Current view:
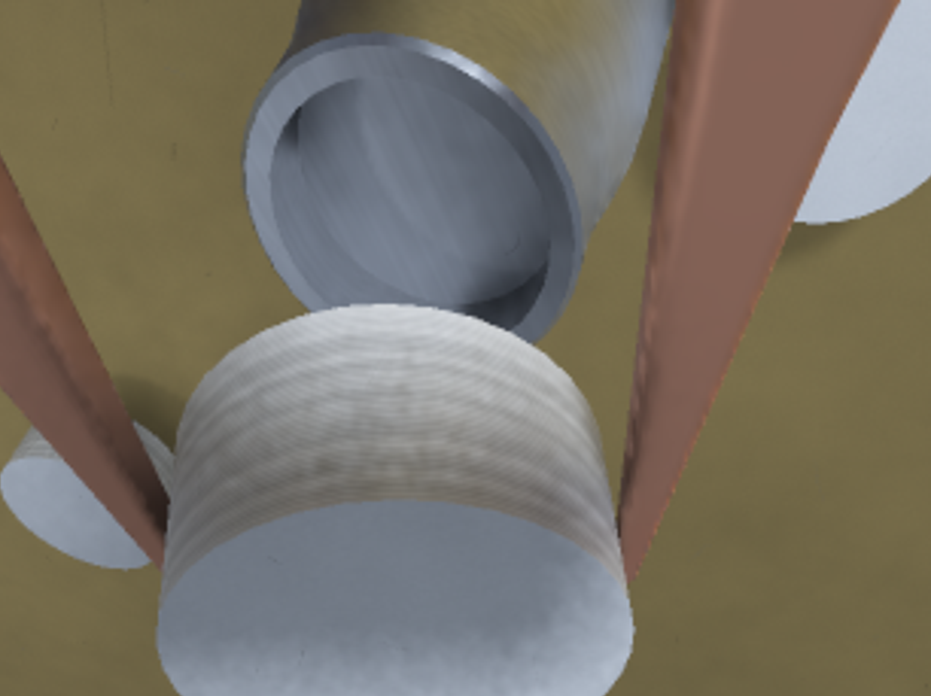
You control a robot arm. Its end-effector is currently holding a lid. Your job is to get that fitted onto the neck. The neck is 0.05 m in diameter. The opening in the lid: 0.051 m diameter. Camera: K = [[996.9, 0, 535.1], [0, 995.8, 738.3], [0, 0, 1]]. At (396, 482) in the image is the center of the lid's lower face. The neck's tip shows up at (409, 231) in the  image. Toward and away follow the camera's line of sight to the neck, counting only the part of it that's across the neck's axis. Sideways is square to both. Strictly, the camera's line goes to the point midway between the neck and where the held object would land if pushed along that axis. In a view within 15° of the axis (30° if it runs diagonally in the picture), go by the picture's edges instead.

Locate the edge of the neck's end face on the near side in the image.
(467, 73)

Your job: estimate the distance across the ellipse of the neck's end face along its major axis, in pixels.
362 px

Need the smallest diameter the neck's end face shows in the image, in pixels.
285 px

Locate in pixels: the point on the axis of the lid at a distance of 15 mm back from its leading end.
(399, 574)

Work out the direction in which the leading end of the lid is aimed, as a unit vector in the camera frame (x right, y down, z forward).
[-0.10, -0.87, 0.48]

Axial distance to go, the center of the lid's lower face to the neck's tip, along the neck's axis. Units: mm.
40.2 mm

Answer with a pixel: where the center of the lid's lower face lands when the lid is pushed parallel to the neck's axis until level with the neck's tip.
(467, 289)

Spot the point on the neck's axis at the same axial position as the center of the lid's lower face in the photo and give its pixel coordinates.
(325, 423)

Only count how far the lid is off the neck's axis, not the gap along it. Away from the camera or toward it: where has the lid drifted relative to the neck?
Away from it

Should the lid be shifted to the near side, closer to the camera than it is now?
Yes

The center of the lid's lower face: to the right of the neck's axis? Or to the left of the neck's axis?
Right

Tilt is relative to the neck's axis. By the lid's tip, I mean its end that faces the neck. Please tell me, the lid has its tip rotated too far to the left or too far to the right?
Too far to the left.

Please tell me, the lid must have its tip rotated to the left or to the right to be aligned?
To the right.

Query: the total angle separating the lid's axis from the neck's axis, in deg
17.0°
